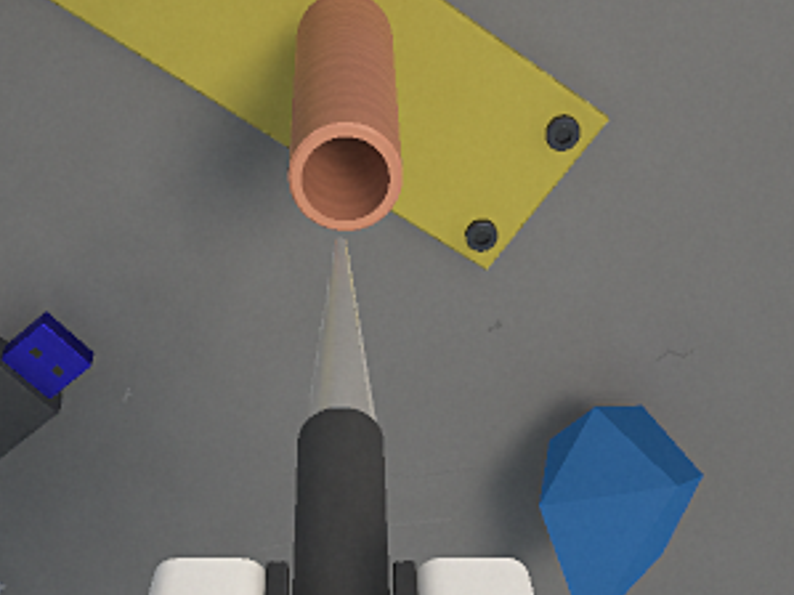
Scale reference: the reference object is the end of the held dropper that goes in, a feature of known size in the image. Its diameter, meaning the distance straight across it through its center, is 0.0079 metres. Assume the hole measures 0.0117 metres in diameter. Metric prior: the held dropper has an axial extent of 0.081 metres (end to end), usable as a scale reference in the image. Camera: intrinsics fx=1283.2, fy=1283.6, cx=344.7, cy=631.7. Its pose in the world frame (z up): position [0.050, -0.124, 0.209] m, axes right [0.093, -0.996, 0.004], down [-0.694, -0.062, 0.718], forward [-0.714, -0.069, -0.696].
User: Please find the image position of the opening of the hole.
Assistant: [345, 179]

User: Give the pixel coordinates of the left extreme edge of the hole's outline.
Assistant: [301, 180]

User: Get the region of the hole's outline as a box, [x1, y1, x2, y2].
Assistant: [301, 136, 389, 220]

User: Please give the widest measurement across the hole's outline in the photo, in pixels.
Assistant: 89

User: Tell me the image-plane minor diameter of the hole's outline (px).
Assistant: 83

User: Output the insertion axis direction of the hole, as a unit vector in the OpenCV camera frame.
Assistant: [0.00, -0.72, 0.70]

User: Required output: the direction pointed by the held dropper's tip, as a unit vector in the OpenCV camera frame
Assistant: [0.00, -0.72, 0.70]

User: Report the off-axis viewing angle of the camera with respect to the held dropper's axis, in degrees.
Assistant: 29

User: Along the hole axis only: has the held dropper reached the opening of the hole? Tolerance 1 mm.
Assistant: No

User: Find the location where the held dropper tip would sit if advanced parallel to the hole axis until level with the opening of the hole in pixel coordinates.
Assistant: [340, 200]

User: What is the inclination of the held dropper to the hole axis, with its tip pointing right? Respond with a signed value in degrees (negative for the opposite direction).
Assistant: 0

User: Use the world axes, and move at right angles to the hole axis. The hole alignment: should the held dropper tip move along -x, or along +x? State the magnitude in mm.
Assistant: 3.0 mm +x

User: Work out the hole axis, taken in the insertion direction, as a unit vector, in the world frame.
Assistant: [0.00, 0.00, -1.00]

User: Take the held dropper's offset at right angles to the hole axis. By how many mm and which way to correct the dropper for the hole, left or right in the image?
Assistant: 0.7 mm right

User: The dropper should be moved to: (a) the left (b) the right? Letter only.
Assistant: b

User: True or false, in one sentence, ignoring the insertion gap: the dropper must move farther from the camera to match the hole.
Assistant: False, it must not move farther from the camera.

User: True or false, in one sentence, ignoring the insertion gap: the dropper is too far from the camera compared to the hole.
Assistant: True, it is too far from the camera.

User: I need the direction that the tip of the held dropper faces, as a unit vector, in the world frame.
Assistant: [0.00, 0.00, -1.00]
